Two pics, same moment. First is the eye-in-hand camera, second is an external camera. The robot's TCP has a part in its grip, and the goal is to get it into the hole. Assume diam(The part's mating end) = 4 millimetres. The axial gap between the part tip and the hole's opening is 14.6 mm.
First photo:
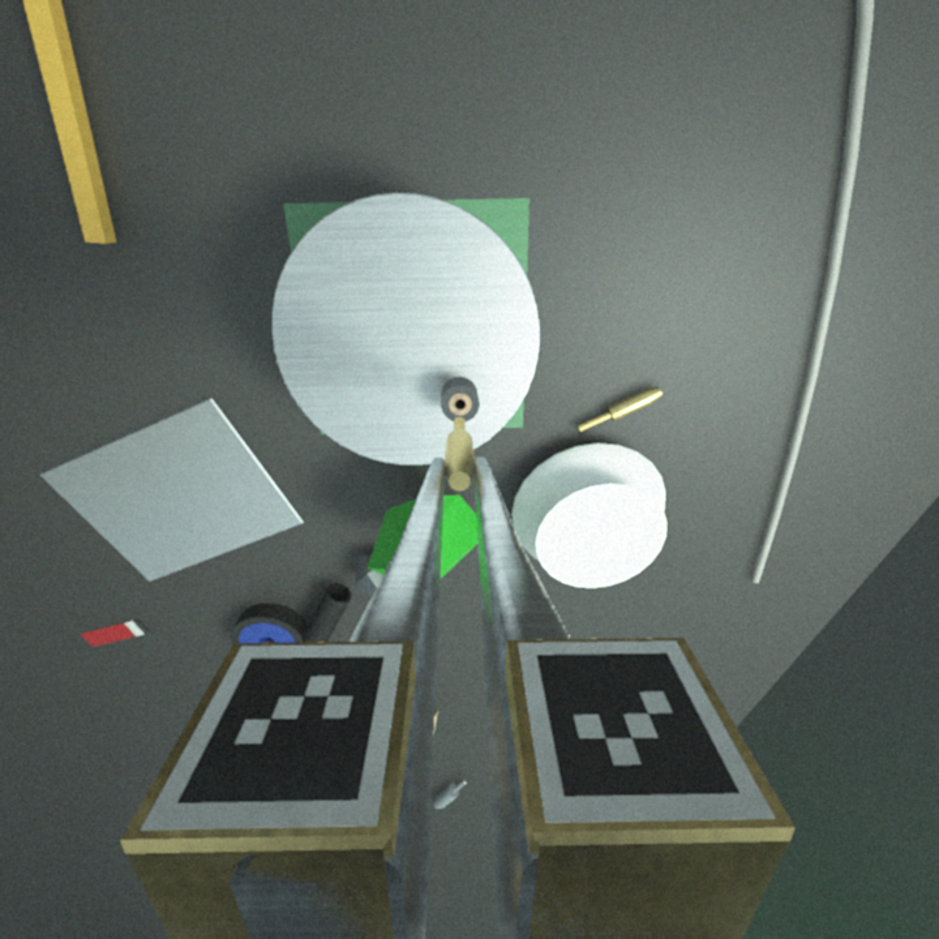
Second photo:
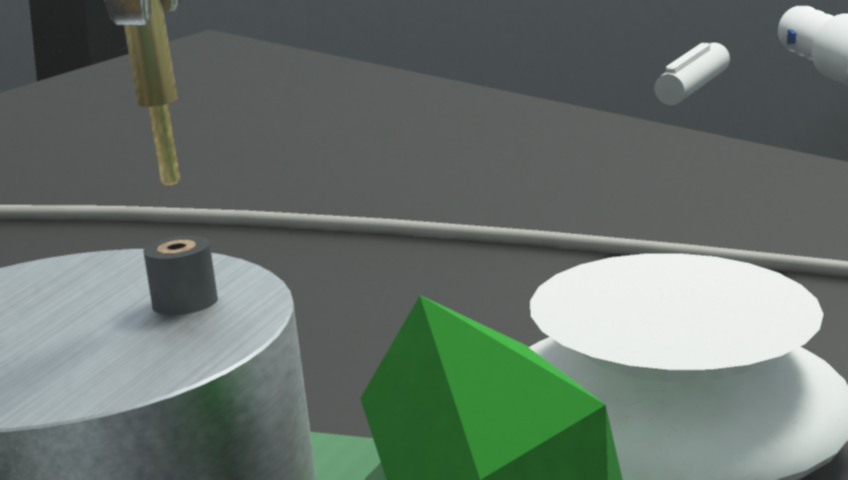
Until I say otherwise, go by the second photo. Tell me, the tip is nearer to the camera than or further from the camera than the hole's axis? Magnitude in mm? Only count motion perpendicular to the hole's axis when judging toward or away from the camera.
1 mm nearer
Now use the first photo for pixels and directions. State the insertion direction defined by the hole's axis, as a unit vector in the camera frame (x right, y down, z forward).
[-0.04, -0.41, 0.91]
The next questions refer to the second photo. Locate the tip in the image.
[171, 182]
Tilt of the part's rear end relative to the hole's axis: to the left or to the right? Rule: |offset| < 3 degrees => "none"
none
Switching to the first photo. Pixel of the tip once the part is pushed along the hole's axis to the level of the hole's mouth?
[458, 408]
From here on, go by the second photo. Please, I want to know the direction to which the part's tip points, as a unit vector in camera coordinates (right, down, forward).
[0.11, 0.93, 0.35]
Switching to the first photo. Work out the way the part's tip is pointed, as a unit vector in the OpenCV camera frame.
[-0.02, -0.41, 0.91]
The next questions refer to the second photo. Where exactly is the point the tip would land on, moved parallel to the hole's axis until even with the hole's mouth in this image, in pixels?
[181, 248]
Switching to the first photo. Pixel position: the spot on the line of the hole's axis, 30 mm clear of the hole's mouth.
[462, 434]
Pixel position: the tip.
[459, 422]
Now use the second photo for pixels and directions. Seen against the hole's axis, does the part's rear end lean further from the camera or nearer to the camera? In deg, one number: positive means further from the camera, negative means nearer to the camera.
-1
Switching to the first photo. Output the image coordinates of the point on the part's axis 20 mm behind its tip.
[459, 444]
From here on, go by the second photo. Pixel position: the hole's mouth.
[176, 246]
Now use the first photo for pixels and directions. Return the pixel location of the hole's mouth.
[460, 404]
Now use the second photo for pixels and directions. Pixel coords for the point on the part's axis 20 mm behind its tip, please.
[155, 91]
